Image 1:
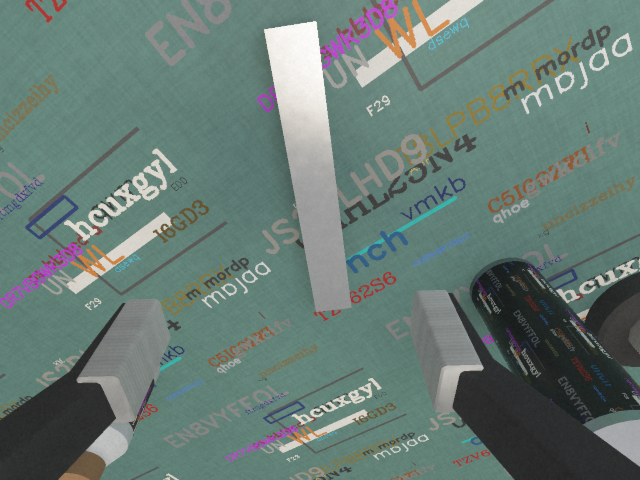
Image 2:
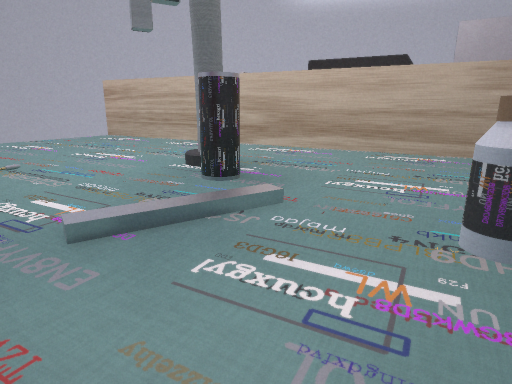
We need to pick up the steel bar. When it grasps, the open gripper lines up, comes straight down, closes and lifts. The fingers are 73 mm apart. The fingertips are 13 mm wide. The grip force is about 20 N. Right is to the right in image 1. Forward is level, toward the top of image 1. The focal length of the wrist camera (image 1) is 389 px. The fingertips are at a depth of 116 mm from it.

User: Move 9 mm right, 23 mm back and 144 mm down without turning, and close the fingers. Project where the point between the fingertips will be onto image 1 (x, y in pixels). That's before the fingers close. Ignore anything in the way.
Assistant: (315, 193)

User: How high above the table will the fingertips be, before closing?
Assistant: 9 mm

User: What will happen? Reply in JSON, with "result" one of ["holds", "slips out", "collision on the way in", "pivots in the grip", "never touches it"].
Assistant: {"result": "holds"}
